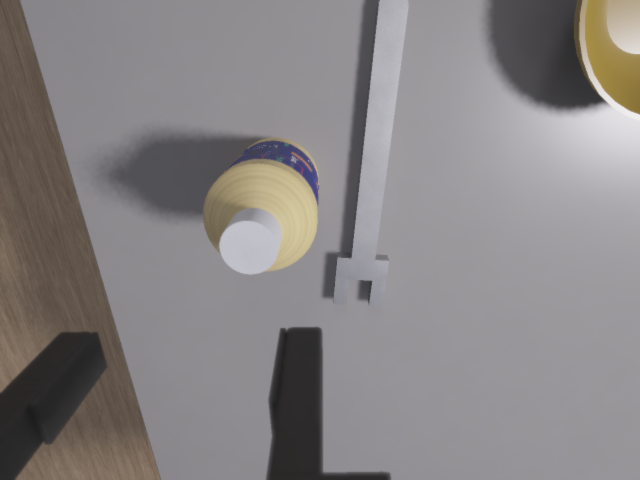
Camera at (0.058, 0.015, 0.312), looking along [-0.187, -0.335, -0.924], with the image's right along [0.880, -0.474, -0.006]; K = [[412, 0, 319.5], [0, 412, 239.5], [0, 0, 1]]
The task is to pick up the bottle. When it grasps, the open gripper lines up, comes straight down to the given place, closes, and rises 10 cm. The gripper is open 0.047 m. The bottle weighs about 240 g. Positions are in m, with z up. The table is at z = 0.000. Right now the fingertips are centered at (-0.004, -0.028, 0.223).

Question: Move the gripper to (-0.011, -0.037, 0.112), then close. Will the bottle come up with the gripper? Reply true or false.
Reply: true

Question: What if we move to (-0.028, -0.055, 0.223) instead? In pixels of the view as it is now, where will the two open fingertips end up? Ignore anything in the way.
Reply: (98, 447) and (256, 445)

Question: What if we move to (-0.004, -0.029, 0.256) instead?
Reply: (19, 463) and (267, 459)

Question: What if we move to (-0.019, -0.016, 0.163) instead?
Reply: (127, 248) and (246, 245)
